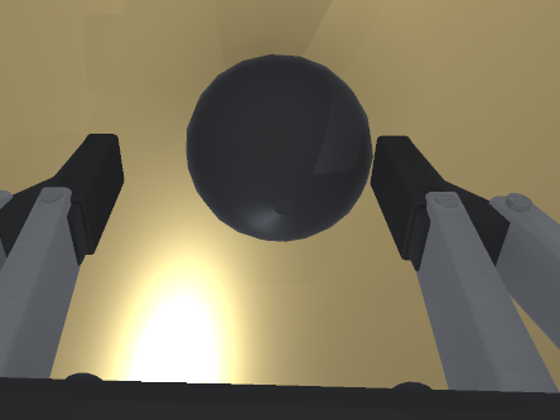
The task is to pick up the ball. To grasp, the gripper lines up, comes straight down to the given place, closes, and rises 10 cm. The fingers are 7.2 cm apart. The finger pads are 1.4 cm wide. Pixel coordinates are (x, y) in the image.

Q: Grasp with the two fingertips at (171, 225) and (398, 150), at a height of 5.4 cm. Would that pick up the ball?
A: No.
